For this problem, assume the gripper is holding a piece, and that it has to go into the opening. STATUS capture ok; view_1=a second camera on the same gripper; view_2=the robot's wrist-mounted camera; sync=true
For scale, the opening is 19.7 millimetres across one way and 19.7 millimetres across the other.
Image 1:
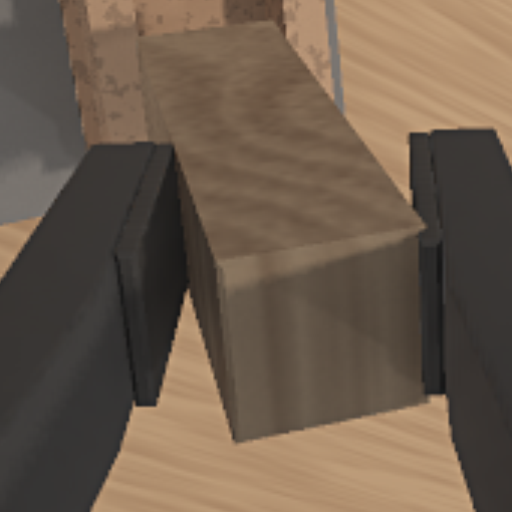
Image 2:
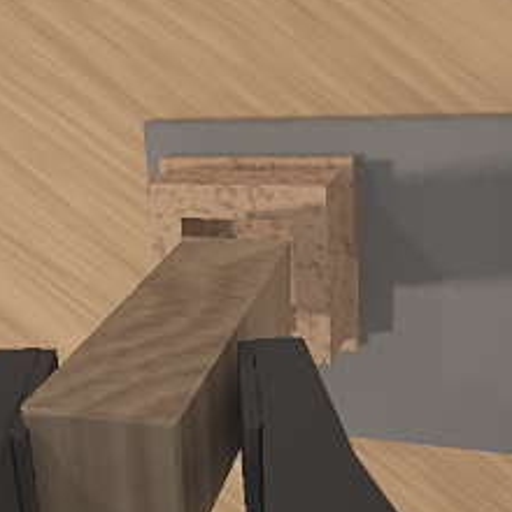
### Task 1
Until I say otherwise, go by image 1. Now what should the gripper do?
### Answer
Tilt the piece's rear end 5 deg right, pivoting on its leading end. Roll it 2 deg counterclockwise, as seen from its rear end. Move the piece 3.4 mm right and 1.6 mm up in the image. Then push it straight in.
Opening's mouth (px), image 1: [217, 55]
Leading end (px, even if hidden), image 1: [210, 91]
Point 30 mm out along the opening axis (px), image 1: [285, 131]
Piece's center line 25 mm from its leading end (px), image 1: [247, 169]
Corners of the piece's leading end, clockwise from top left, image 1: [139, 39], [268, 23], [277, 141], [153, 159]
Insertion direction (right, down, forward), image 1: [-0.36, -0.33, 0.87]
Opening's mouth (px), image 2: [238, 274]
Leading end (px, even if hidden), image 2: [239, 288]
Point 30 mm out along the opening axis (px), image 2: [171, 343]
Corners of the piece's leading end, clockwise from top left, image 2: [189, 238], [288, 242], [289, 336], [194, 330]
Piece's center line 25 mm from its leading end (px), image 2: [197, 350]
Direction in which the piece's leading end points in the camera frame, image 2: [0.27, -0.38, 0.88]
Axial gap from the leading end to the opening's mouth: 9.6 mm
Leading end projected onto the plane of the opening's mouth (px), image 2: [257, 268]
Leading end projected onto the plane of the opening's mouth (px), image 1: [192, 69]
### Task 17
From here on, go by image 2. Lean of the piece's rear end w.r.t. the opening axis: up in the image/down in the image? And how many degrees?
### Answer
1 deg up
